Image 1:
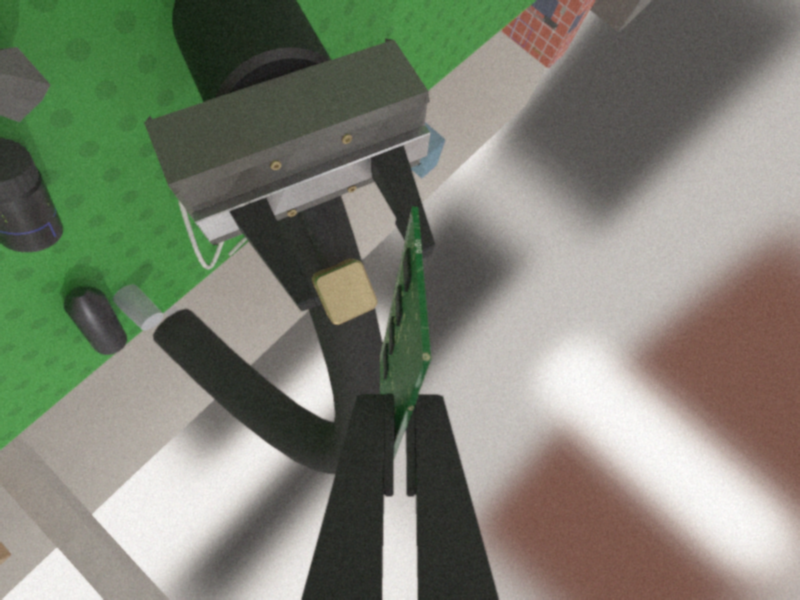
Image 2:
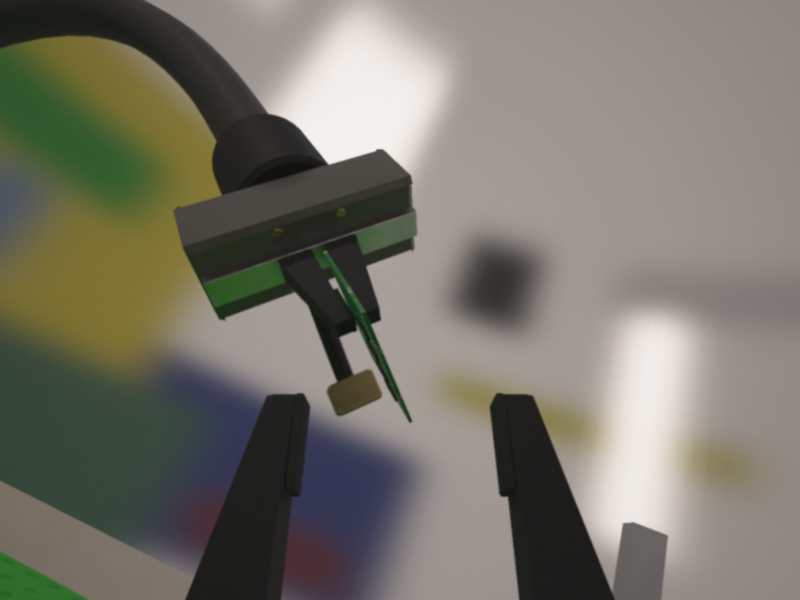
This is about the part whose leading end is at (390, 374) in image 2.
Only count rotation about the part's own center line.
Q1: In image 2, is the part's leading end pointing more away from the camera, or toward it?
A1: Toward
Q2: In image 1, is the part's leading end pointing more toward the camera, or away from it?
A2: Away
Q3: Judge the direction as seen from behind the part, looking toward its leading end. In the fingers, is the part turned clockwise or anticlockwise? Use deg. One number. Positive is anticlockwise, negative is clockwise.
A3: -9
